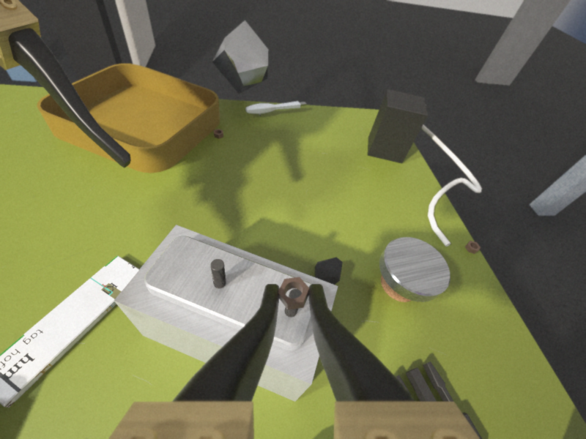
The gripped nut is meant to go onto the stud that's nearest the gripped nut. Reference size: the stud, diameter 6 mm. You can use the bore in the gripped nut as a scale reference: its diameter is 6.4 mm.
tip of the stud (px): [296, 295]
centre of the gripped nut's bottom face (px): [294, 296]
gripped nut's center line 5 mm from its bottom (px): [293, 290]
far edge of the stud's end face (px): [298, 288]
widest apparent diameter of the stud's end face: 14 px
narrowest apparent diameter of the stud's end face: 13 px
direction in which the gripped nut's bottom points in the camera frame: [0.03, 0.65, 0.76]
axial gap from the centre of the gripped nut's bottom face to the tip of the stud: 15.2 mm
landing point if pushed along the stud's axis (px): [288, 312]

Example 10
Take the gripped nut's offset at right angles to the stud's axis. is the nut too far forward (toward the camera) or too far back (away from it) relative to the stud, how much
too far forward, 8.2 mm

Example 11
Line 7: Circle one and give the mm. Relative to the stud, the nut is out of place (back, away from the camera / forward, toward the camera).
Forward, toward the camera, 8.2 mm
